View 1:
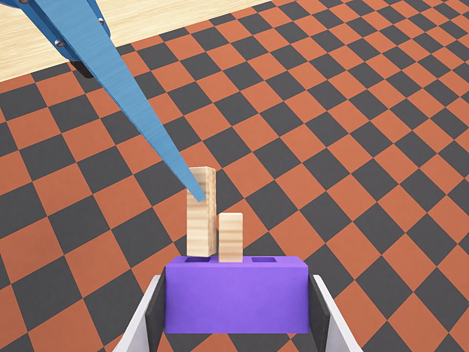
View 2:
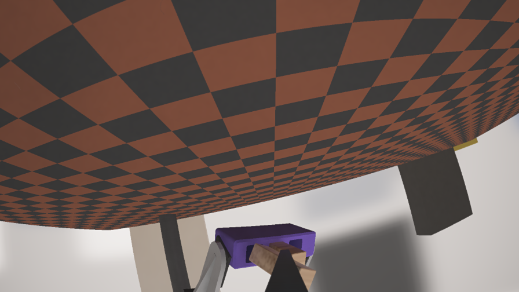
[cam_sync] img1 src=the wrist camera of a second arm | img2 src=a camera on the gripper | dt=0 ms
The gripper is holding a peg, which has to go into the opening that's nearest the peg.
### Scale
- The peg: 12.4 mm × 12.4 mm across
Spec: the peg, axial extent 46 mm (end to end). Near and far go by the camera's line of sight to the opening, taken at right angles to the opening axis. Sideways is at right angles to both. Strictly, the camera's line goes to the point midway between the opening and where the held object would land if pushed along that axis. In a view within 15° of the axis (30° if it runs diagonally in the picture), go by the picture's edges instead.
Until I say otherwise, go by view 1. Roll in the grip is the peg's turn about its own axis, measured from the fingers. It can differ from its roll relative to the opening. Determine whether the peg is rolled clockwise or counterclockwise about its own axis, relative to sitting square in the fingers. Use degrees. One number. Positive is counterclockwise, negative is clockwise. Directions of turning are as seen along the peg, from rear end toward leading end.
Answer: -28
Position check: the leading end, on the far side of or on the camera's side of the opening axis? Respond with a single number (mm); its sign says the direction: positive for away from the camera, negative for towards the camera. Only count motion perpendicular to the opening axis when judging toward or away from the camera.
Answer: +0.6
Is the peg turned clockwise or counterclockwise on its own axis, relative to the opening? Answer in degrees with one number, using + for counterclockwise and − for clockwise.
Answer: -19
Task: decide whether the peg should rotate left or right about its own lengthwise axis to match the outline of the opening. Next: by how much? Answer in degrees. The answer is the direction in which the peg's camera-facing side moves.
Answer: 19 degrees right
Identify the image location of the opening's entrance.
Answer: [198, 259]
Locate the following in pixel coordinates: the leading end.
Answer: [202, 254]
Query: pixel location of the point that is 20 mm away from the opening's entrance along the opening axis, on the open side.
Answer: [198, 221]
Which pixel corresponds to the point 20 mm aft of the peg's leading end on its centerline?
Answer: [201, 216]
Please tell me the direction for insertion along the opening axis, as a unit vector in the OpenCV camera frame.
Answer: [0.00, 1.00, -0.10]
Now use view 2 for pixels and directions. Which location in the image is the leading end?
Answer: [259, 253]
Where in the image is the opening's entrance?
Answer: [254, 253]
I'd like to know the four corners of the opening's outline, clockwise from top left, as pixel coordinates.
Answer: [246, 245], [263, 243], [261, 261], [245, 263]
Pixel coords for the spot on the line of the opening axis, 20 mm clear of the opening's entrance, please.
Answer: [271, 263]
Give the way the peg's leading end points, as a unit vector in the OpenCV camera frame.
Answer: [-0.51, 0.02, 0.86]
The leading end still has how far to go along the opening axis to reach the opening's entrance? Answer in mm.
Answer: 2.5 mm
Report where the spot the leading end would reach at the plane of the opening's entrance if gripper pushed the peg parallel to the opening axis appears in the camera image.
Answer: [257, 252]
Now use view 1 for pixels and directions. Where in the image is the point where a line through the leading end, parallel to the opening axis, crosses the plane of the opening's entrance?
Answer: [201, 259]
